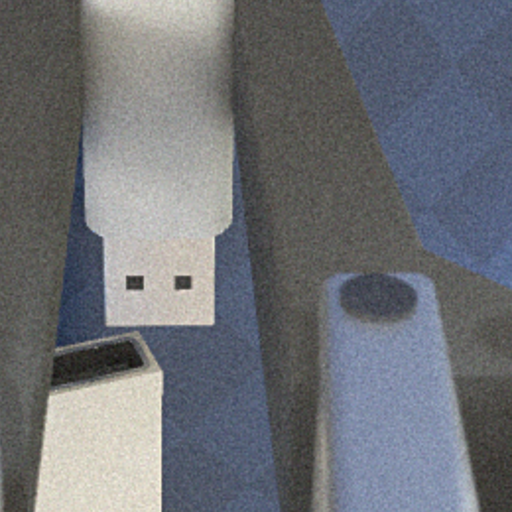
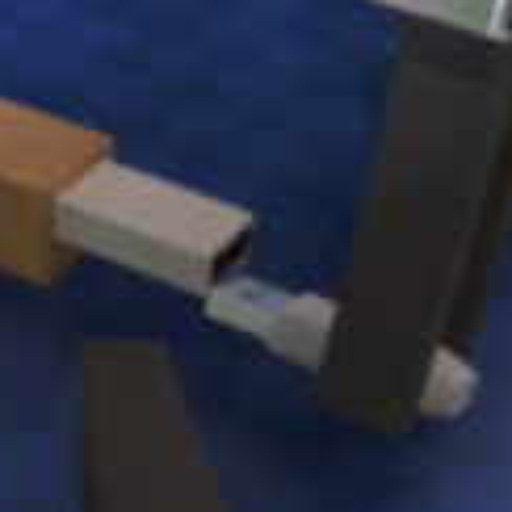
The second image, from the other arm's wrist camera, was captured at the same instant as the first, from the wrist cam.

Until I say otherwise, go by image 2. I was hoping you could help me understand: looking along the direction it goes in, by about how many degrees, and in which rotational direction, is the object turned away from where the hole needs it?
20° clockwise
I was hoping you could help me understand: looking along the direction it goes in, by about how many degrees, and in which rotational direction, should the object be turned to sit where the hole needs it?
20° counterclockwise
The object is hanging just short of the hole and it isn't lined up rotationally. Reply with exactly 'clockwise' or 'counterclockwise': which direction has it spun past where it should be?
clockwise
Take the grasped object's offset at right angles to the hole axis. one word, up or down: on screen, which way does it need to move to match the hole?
up
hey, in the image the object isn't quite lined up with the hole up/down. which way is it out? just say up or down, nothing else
down
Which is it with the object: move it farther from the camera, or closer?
Move it farther from the camera, 6.6 mm.
